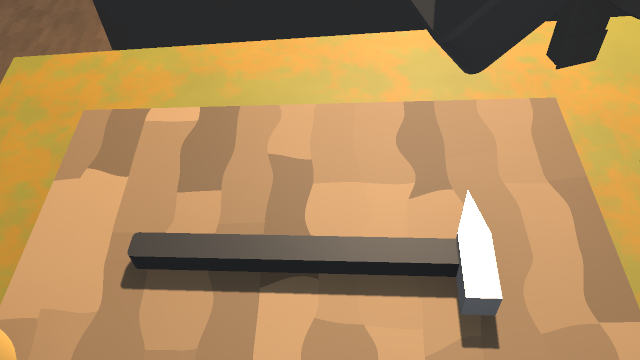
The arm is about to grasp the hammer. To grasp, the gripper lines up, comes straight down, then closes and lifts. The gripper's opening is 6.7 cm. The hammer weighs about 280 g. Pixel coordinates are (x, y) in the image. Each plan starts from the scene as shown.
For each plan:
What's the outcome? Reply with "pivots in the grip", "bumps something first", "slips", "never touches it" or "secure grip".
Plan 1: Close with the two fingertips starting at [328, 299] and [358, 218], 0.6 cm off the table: secure grip
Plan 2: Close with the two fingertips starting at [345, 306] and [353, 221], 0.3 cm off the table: secure grip
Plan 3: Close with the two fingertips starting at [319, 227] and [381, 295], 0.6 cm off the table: secure grip
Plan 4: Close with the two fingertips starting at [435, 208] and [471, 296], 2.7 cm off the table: never touches it
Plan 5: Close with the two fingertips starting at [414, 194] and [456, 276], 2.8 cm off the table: never touches it
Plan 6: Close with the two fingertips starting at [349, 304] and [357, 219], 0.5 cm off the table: secure grip
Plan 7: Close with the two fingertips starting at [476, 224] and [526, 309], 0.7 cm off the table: bumps something first
